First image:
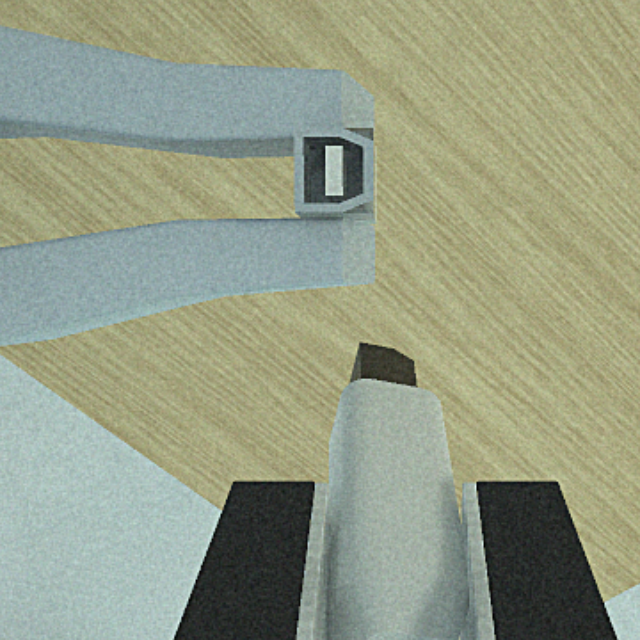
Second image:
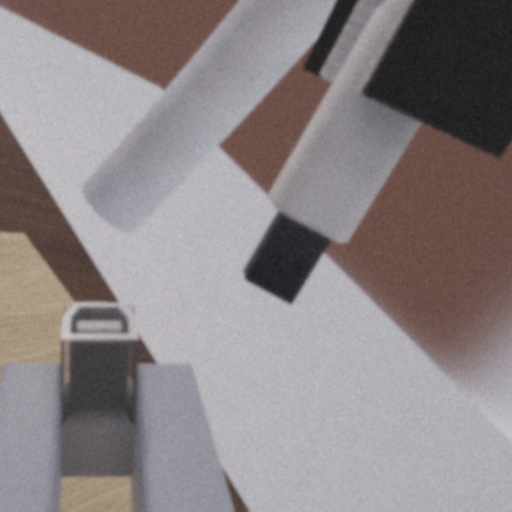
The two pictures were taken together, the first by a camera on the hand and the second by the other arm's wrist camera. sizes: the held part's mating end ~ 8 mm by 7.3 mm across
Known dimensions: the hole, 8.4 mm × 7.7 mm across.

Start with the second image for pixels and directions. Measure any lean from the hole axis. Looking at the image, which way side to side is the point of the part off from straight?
Left
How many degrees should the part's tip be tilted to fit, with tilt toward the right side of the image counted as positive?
25°
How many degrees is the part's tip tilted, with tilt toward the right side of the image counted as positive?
-25°
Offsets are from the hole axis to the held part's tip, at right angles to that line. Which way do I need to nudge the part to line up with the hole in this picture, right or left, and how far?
Left, 24.5 mm
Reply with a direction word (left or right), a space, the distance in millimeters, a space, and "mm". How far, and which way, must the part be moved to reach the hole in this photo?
left 24.5 mm
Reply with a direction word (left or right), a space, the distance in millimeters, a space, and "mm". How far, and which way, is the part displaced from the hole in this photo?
right 24.5 mm
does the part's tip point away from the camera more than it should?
no
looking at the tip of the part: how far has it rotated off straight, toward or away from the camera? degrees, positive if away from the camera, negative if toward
-8°
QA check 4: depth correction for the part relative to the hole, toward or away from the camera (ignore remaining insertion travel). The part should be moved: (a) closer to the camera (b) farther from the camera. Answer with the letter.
a
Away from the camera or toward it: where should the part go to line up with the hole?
Toward it
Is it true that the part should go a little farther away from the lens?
No
